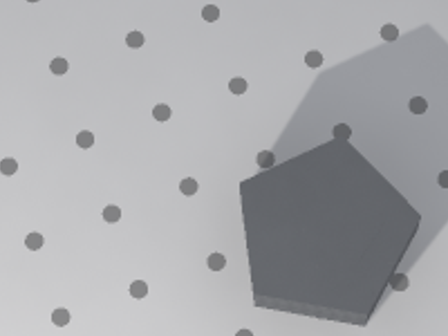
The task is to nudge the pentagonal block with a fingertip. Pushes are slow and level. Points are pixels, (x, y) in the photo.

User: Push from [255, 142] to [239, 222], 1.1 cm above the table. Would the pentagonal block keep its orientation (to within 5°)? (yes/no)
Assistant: no
